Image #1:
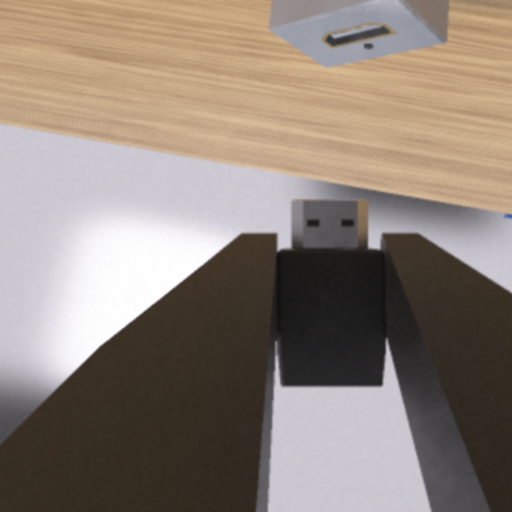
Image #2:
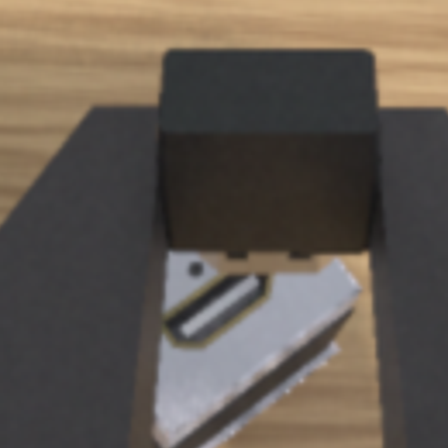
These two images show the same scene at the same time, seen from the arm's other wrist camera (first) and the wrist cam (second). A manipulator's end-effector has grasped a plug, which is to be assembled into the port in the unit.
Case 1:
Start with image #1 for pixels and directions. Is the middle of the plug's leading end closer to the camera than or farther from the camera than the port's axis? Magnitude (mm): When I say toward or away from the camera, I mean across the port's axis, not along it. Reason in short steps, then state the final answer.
Image #1: tip at (329, 199), port at (355, 34)
Image #2: tip at (268, 253), port at (220, 303)
Let g be the gap along the axis, d the offset away from image #1's camera, and s the offset to the right in image #1
s ≈ -2.0 mm
In image #1 it looks 29.9 mm out along the axis: 0.89 g + 0.45 d = 29.9
In image #2 it looks 6.2 mm out along the axis: 0.24 g + 0.91 d - 0.33 s = 6.2
Solving: g = 35.2 mm, d = -3.2 mm
Answer: closer, 3.2 mm

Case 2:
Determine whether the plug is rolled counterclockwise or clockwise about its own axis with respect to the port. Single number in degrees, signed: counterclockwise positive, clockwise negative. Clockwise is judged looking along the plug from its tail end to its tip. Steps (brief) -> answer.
Across its tip, its midline runs from (291, 199) to (367, 199)
Matched to the port, that would run from (299, 200) to (361, 198)
So it's rolled about 38° clockwise
Answer: -38

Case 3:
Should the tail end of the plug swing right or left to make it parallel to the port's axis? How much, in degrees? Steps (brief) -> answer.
Tip at (329, 199)
30 mm back along its center line: (330, 367)
If it were straight, that would be at (313, 370)
The difference has a component of 16.7 px right
At about 5.72 px/mm, that's 16.7 / 5.72 = 2.9 mm
Its tail end leans asin(2.9 / 30) = 6° that way, so its tip points left
Answer: left, 6 degrees

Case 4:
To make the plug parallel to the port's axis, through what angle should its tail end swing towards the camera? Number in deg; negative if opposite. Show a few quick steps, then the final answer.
If it were straight, the plug would be seen about 79° from end-on
It's seen about 88° from end-on
Its tail end leans 88 - 79 = 9° farther from the camera, so its tip points closer to the camera
Answer: 9

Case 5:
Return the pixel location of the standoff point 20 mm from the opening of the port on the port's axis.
(346, 127)

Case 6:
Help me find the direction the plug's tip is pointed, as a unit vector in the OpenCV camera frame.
[0.00, -0.99, 0.10]

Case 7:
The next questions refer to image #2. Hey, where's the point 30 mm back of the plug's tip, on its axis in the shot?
(268, 104)

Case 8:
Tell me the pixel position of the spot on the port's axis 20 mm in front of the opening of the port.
(234, 261)

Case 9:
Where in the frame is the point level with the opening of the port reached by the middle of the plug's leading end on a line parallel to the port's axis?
(238, 329)

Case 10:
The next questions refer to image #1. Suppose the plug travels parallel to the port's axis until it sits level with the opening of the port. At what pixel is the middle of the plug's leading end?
(345, 26)

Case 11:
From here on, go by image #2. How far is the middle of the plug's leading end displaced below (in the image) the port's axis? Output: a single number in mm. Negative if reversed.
3.1

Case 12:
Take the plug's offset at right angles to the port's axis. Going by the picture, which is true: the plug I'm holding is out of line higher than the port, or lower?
lower
